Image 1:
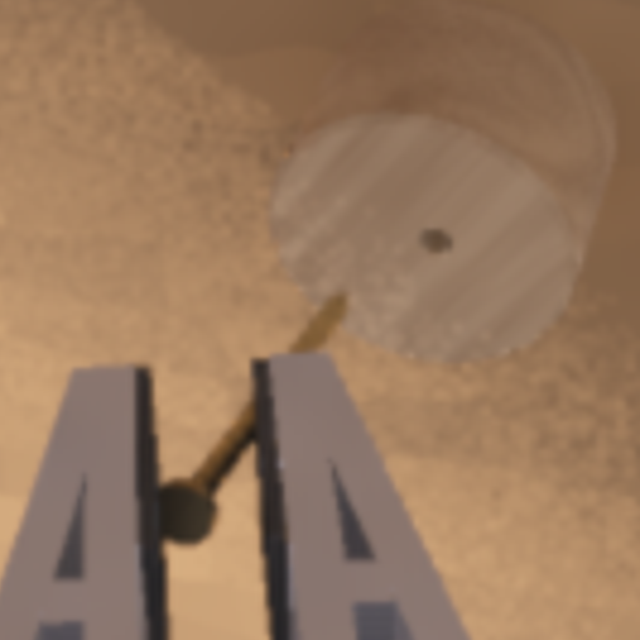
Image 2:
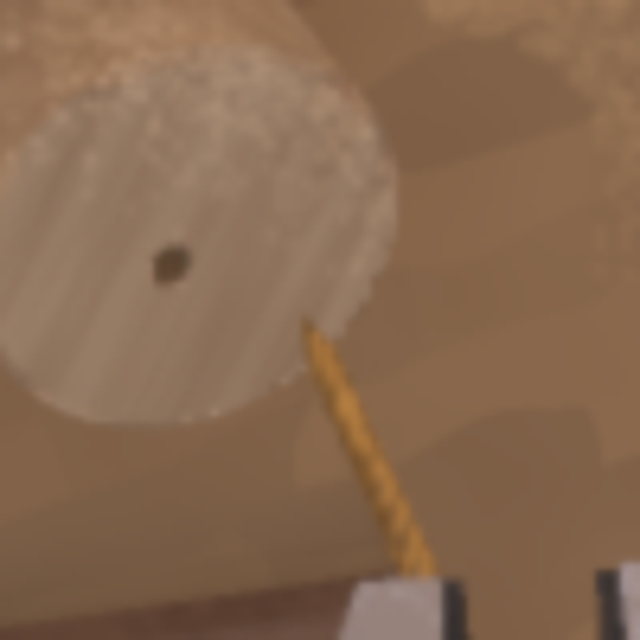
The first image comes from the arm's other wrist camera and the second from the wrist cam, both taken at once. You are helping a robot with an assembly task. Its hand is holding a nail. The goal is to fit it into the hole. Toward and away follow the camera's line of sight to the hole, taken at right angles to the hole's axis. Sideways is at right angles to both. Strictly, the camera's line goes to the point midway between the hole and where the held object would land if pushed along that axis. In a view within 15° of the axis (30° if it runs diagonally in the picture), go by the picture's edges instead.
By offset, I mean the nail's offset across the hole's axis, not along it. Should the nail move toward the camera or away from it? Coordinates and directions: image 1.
toward
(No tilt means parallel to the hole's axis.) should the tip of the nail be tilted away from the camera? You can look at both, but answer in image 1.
no
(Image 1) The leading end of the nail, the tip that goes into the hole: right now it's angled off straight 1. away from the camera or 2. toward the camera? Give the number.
1
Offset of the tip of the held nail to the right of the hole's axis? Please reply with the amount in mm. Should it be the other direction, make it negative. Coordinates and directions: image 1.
-5.2
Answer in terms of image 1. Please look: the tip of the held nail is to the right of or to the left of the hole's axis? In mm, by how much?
left, 5.2 mm
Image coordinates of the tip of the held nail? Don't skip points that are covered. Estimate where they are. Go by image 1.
(347, 293)
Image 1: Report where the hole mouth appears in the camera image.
(435, 242)
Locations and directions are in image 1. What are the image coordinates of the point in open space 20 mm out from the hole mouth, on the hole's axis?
(373, 394)
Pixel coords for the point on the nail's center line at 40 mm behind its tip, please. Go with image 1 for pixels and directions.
(194, 497)
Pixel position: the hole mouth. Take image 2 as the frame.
(171, 268)
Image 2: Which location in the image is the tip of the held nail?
(302, 316)
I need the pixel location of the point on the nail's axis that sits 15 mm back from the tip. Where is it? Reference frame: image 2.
(394, 517)
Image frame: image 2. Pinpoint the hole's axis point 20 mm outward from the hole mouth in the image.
(282, 451)
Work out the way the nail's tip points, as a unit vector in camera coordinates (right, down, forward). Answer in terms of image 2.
[-0.39, -0.75, 0.52]
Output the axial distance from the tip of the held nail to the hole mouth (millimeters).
8.6 mm
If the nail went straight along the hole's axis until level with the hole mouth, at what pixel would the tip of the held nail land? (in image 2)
(253, 242)
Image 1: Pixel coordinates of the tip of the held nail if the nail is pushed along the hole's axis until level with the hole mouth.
(374, 231)
